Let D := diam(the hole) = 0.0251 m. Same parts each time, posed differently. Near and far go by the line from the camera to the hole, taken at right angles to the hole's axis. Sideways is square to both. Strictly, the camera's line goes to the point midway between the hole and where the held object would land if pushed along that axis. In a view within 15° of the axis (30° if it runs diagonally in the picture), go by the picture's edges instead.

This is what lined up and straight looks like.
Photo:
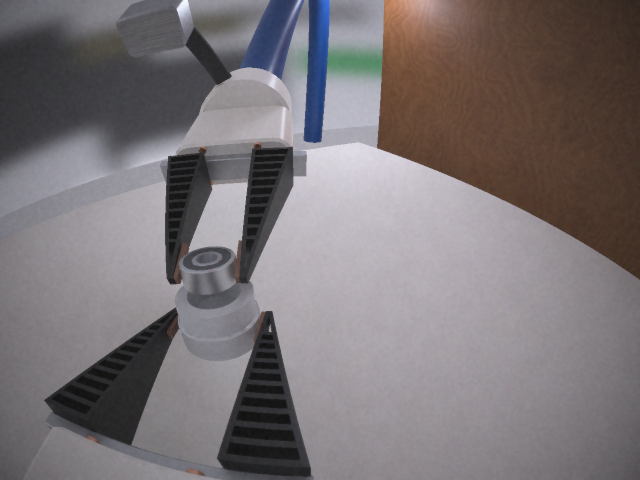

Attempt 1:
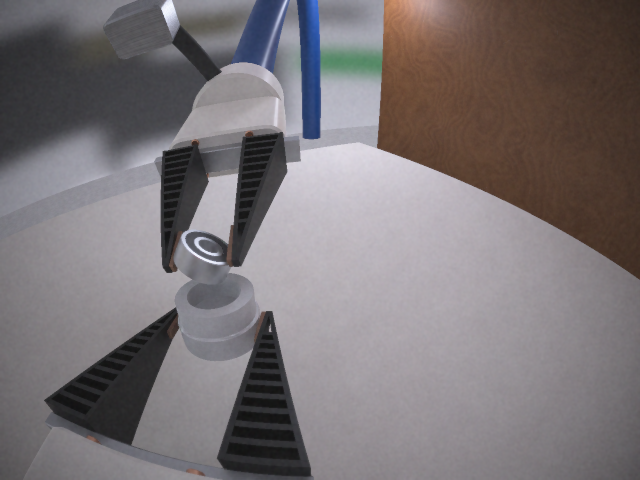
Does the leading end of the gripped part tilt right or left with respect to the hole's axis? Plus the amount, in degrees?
Left, 29.6 degrees
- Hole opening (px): (213,292)

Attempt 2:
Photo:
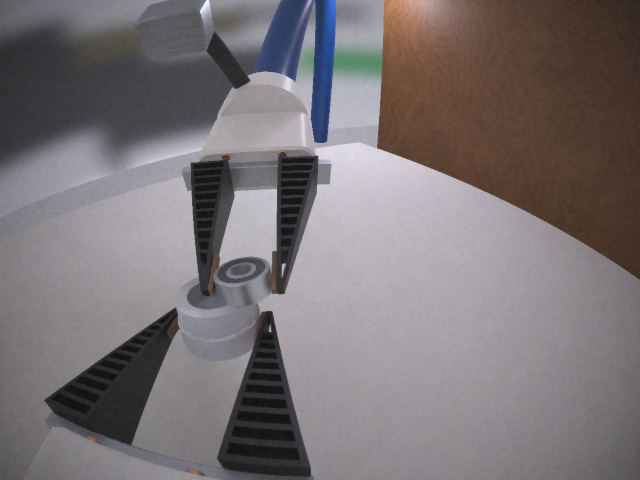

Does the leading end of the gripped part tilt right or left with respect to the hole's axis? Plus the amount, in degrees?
Right, 4.8 degrees
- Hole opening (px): (213,292)

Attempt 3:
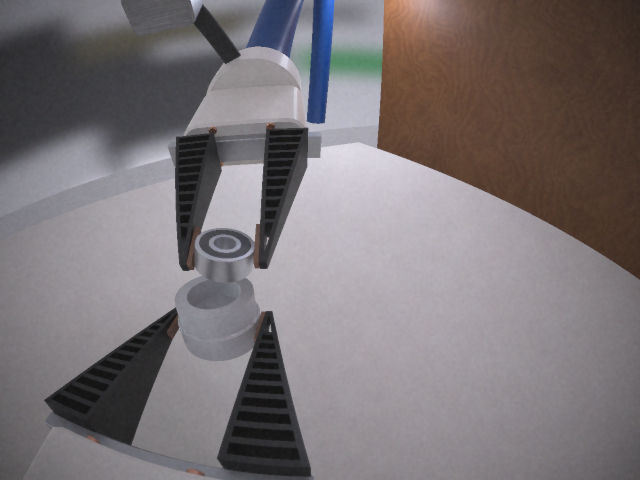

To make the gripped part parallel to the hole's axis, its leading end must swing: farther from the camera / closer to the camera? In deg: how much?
Closer, 11.1 degrees

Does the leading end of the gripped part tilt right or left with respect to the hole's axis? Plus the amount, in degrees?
Left, 9.9 degrees
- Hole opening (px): (213,292)

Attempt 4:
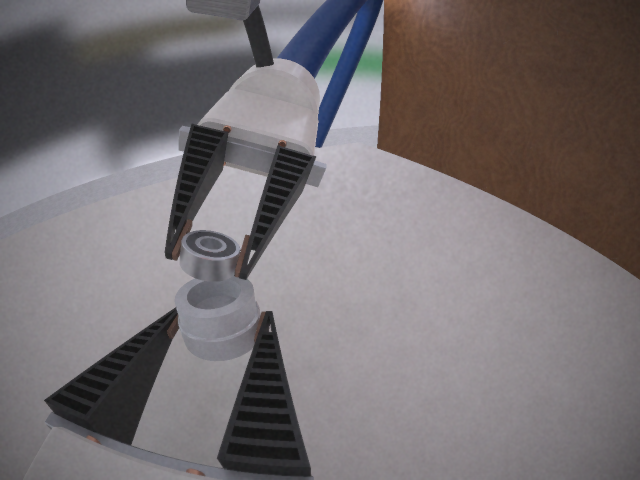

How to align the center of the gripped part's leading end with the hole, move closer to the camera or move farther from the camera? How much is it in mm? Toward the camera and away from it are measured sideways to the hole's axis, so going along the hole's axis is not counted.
Farther, 0.1 mm

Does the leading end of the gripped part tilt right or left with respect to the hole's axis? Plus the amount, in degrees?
Left, 16.7 degrees
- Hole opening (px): (213,292)

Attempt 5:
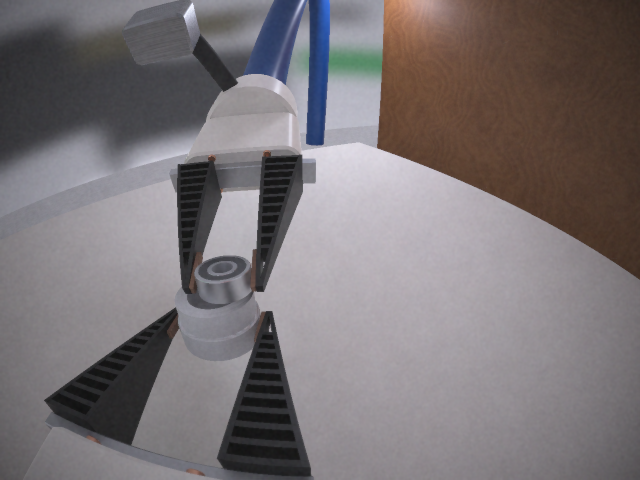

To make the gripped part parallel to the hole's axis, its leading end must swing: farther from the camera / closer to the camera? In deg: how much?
Farther, 0.6 degrees

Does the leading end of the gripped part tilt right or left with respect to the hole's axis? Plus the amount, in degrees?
Right, 0.7 degrees
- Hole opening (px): (213,292)
